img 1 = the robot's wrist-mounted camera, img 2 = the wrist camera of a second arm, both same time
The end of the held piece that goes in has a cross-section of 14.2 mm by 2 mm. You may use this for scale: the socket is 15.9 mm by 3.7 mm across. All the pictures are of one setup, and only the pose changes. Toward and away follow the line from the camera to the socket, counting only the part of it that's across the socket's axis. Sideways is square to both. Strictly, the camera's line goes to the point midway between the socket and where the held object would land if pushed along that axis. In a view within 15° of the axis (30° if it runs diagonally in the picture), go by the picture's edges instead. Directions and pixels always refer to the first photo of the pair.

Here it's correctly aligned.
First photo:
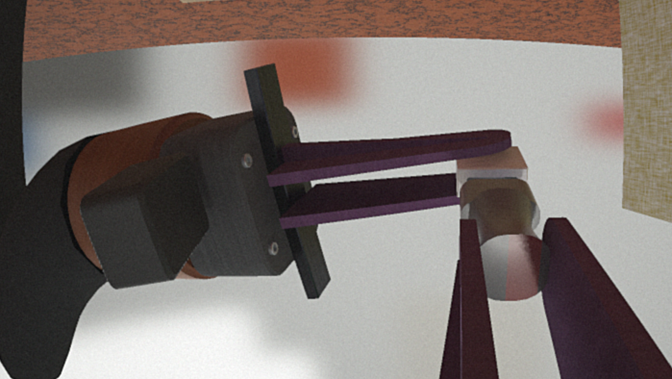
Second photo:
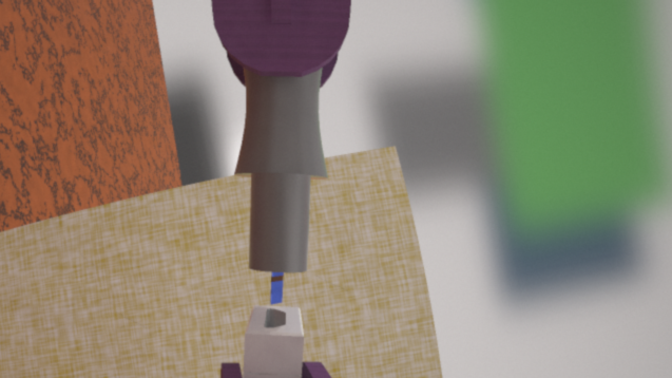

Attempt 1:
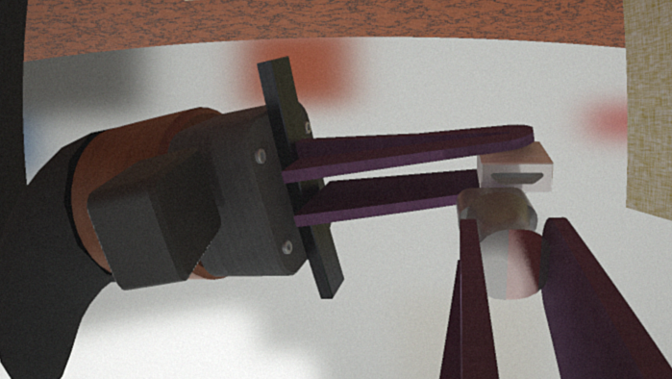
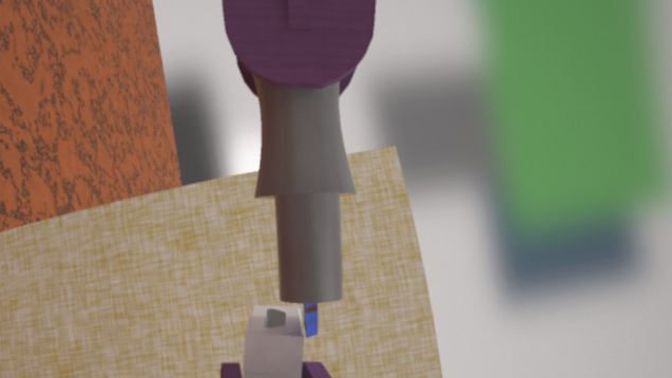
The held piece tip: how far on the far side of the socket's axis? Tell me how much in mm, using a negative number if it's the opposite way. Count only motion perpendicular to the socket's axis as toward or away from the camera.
3.2

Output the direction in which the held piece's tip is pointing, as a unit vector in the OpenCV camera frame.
[0.00, -0.22, 0.97]

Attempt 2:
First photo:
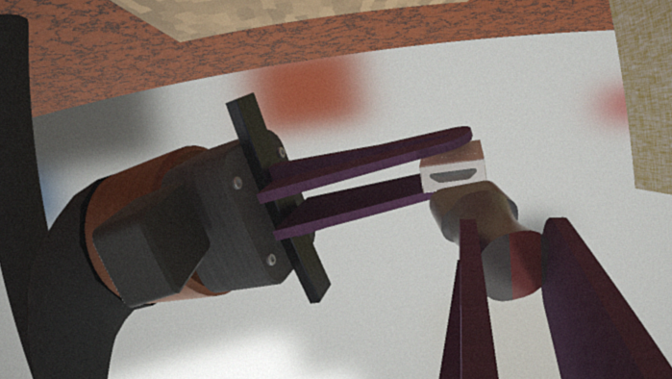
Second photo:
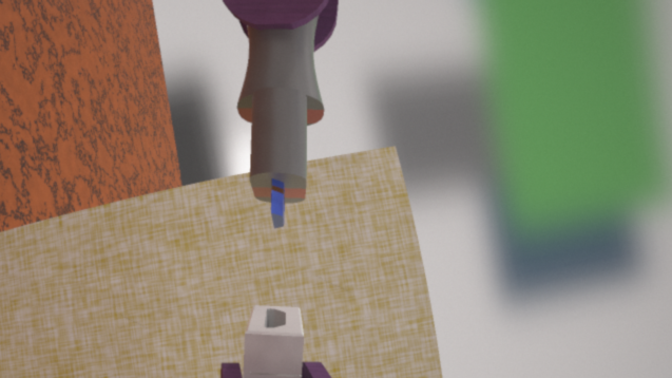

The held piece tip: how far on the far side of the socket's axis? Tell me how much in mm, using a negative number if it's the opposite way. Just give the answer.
-0.5

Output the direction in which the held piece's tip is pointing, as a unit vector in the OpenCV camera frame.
[-0.21, -0.26, 0.94]

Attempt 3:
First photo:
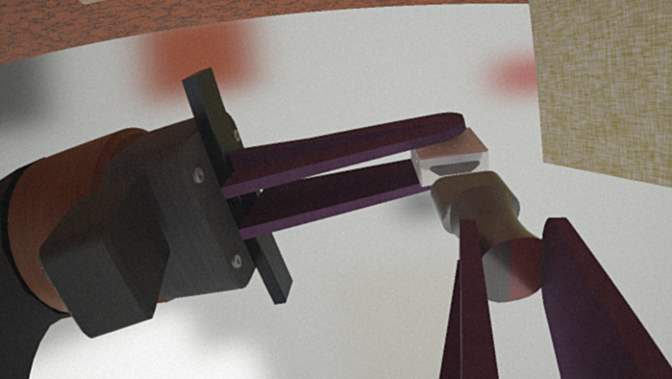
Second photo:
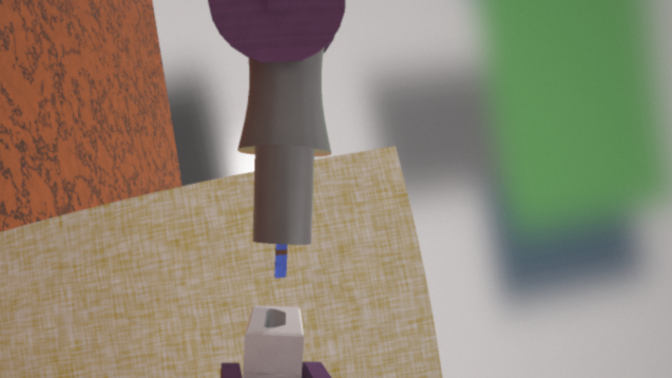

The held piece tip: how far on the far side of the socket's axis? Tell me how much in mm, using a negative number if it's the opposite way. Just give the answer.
0.5

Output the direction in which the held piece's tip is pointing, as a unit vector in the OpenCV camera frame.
[-0.20, -0.36, 0.91]

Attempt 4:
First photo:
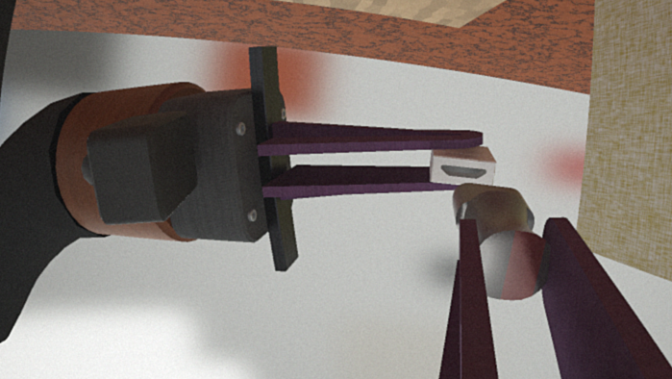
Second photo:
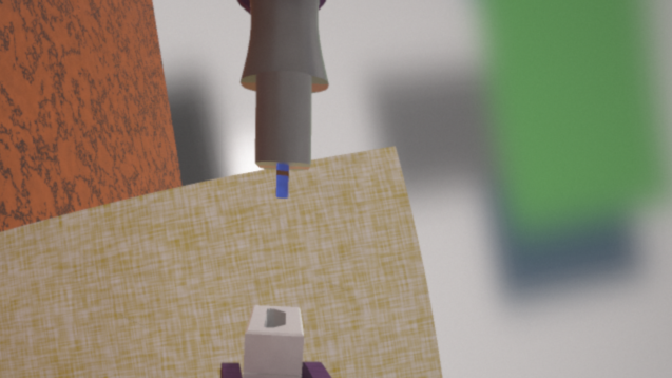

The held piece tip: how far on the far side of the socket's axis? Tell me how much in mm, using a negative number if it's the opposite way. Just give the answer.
2.5

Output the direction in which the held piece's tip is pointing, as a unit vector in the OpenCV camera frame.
[-0.03, -0.25, 0.97]
